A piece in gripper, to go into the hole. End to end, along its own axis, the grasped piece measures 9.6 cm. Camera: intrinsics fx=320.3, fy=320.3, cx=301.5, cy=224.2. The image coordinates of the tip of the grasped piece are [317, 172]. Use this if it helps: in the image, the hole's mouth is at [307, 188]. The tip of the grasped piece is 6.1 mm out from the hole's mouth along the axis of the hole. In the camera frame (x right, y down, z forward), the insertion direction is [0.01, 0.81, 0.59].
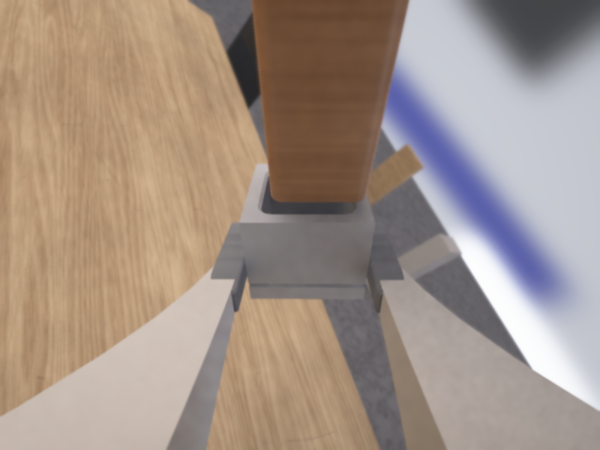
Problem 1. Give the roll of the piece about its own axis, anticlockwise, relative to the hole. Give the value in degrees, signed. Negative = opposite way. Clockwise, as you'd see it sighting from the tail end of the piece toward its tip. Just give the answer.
1
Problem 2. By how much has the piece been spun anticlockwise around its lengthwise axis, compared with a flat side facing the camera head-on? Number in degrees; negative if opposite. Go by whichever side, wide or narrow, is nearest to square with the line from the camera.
4
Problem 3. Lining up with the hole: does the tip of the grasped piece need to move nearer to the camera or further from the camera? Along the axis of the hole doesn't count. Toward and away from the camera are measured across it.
Further
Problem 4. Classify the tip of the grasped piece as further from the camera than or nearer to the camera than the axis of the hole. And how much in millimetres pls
1.7 mm nearer
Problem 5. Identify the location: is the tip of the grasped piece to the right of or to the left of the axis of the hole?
Right
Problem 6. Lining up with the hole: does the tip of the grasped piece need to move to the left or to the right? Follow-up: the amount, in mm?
2.8 mm left
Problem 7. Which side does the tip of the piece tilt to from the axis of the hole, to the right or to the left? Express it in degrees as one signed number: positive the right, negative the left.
-1
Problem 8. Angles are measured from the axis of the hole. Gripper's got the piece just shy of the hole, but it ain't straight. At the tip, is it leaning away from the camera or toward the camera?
Away
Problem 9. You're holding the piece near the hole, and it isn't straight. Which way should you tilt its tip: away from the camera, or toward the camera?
toward
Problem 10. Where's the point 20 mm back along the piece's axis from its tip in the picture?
[320, 105]
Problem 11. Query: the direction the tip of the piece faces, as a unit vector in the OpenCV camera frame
[0.00, 0.64, 0.77]
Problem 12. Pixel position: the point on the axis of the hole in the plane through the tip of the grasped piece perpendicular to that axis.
[307, 170]
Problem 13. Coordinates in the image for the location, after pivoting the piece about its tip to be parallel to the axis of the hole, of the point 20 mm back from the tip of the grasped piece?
[318, 97]
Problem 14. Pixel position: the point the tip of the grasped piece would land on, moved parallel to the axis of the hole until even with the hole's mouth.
[316, 191]
